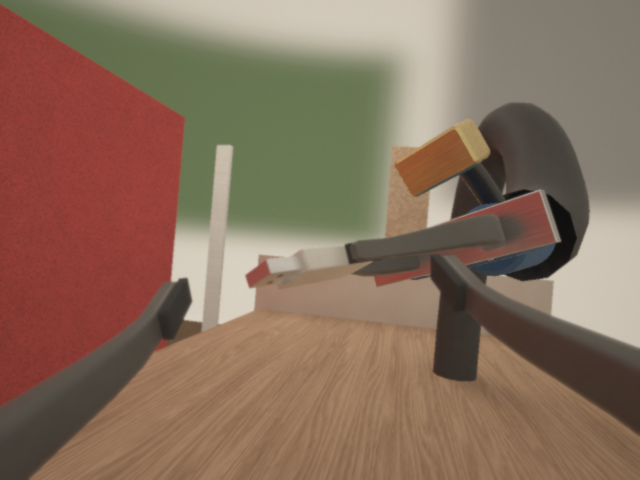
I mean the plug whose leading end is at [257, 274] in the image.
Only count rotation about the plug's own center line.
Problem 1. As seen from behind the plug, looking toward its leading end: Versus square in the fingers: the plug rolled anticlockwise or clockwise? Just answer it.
Clockwise

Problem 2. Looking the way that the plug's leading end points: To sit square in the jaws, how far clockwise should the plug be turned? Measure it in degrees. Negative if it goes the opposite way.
-10

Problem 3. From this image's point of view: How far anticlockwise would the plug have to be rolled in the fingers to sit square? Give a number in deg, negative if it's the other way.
-10
